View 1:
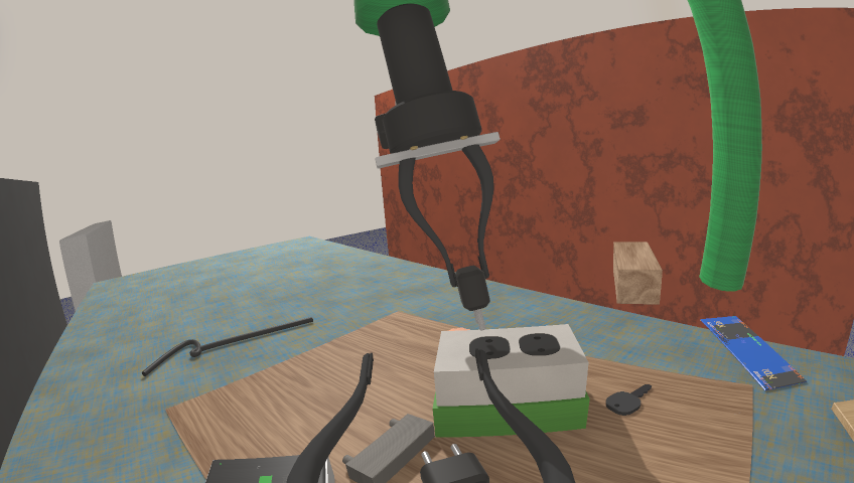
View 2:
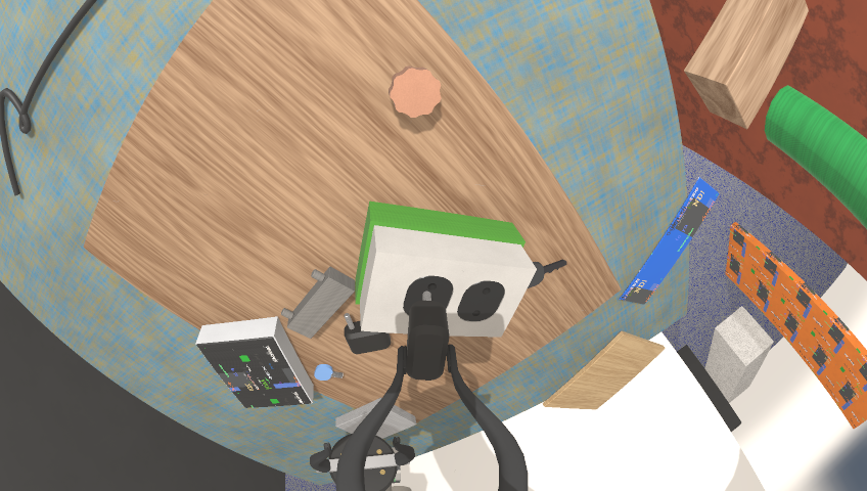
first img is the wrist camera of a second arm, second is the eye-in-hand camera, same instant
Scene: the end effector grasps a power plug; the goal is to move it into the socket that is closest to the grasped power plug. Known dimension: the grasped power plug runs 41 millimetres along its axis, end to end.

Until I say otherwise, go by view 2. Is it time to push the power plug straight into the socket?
No. Swing the power plug's tail end 6 degrees right and 12 degrees farther from the camera, pivoting on its tip. Turn it 8 degrees clockwise, as seen from its tail end. Move the power plug 2.9 mm right and 6.8 mm farther from the camera. Then push it straight in.

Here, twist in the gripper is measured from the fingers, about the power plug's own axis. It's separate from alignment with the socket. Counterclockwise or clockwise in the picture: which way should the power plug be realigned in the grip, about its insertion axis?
counterclockwise

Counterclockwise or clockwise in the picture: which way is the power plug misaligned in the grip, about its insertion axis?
clockwise

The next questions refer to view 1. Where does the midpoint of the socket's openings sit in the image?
[489, 346]

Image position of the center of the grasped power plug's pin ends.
[481, 326]

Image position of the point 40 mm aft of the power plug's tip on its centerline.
[467, 270]

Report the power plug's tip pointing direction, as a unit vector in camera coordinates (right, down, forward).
[0.24, 0.97, 0.04]

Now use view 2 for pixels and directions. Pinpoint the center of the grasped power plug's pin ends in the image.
[425, 308]

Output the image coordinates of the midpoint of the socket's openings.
[428, 298]

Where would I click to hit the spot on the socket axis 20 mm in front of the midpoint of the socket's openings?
[434, 323]

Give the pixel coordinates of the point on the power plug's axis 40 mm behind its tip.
[427, 356]

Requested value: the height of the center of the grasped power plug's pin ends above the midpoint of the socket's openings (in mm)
14.1 mm

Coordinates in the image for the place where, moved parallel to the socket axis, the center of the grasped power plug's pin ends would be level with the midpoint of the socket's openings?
[421, 291]

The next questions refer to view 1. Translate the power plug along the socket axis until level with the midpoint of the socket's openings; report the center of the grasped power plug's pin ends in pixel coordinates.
[481, 344]
